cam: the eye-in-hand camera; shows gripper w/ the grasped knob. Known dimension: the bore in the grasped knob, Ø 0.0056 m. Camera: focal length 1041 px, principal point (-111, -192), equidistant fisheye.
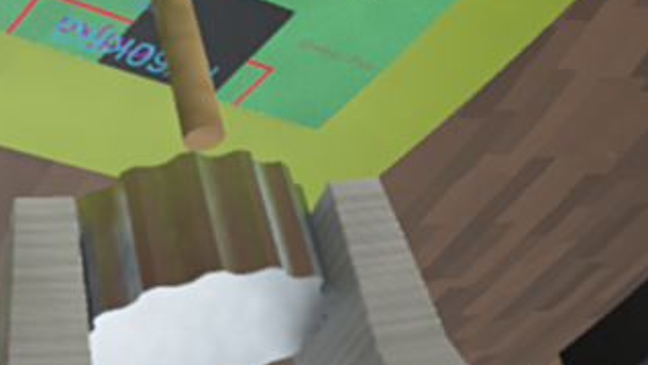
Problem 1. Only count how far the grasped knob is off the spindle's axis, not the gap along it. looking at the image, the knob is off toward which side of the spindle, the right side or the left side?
the left side

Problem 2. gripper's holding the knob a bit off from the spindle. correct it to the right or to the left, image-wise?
to the right

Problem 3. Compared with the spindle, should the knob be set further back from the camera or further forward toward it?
Further back

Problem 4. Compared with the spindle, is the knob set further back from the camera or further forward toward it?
Further forward

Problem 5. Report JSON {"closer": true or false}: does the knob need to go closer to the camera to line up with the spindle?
{"closer": false}
